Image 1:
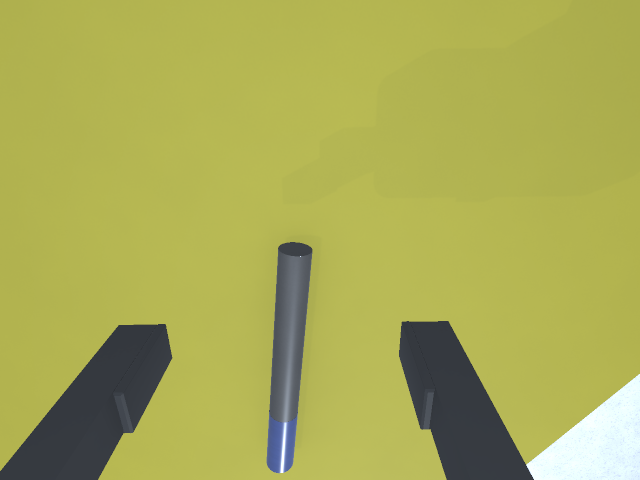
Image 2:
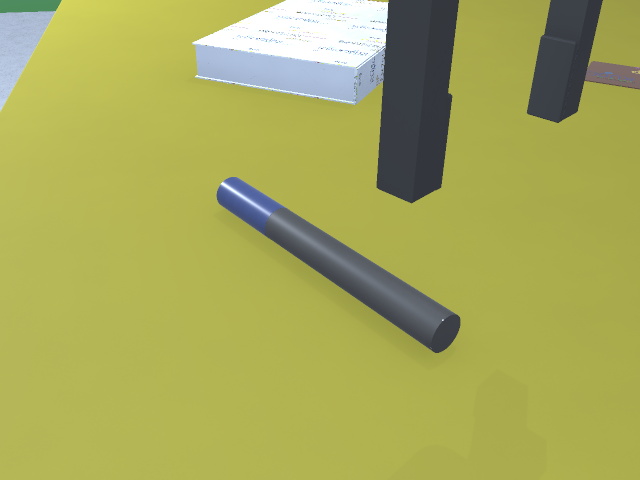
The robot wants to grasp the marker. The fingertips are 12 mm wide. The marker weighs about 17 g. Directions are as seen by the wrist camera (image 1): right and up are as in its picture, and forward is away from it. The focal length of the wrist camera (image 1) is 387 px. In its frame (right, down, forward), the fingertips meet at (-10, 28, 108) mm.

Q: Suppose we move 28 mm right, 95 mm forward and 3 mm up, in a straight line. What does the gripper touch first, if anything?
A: The marker
